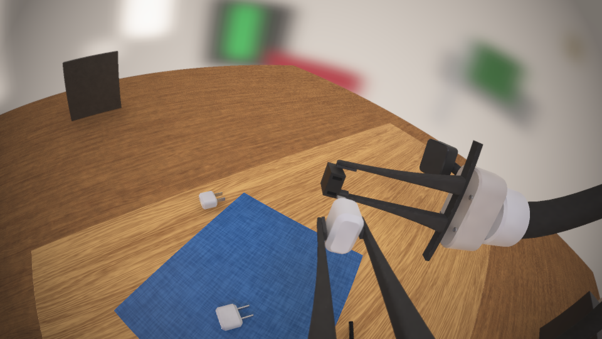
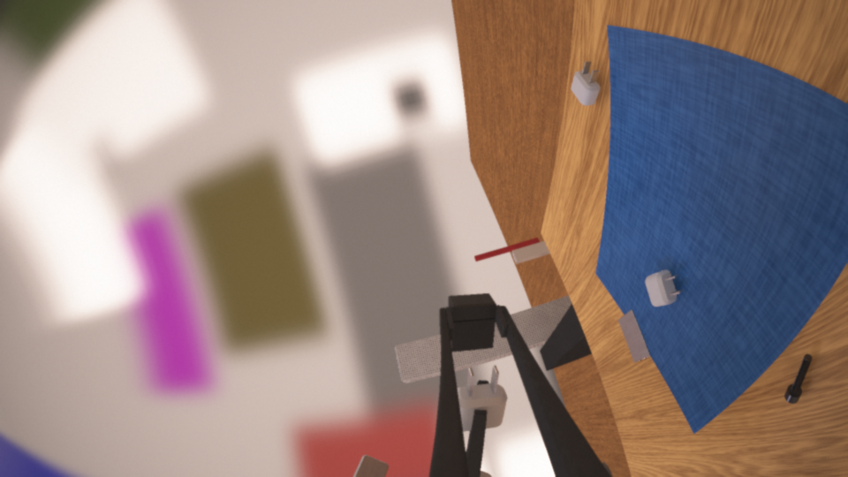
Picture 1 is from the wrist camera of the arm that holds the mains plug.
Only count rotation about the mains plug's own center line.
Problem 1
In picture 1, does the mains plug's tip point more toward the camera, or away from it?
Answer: away
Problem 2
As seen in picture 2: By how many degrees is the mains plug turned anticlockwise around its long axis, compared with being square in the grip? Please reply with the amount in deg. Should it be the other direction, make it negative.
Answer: 17
